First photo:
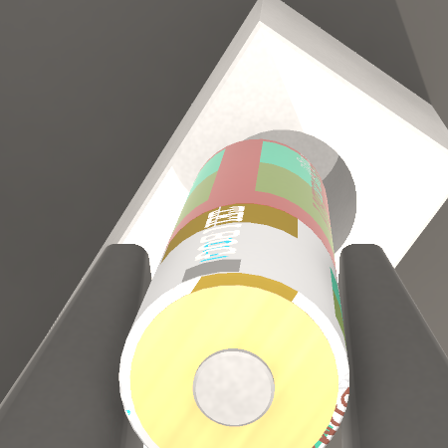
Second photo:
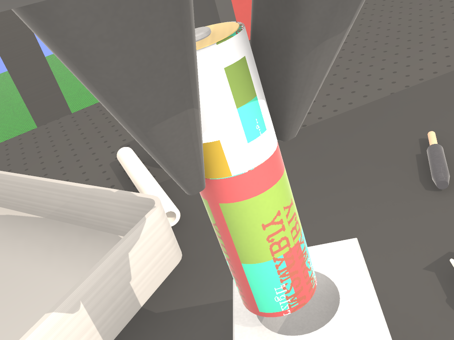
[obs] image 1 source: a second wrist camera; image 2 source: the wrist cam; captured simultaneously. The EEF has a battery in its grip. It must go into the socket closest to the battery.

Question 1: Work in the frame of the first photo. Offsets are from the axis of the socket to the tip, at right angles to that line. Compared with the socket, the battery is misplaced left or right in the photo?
Left

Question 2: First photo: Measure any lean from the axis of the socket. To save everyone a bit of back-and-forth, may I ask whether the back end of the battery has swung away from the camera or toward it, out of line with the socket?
Toward

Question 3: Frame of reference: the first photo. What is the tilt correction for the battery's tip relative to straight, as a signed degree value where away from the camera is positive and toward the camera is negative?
-3°

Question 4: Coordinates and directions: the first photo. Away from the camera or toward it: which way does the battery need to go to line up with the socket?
away
